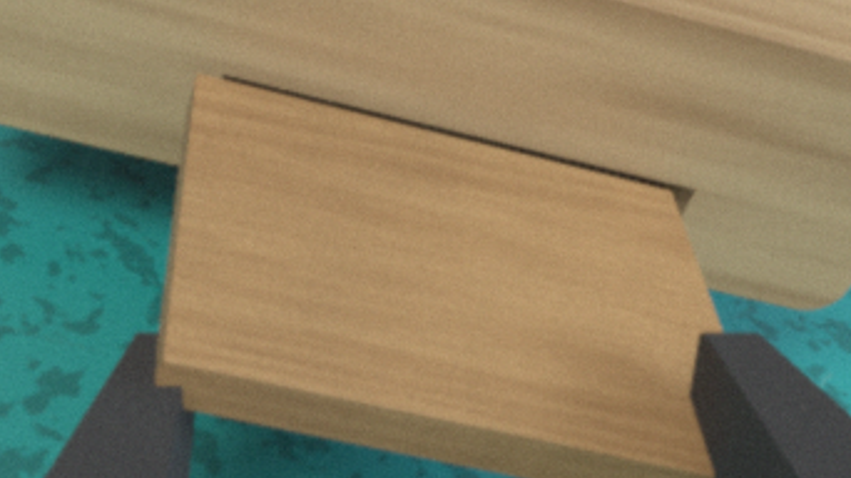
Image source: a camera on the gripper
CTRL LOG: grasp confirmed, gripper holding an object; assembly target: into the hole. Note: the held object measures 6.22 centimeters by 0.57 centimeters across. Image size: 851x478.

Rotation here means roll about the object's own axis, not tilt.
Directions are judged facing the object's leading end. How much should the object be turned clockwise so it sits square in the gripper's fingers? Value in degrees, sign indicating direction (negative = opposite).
16

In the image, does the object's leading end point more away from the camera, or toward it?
away
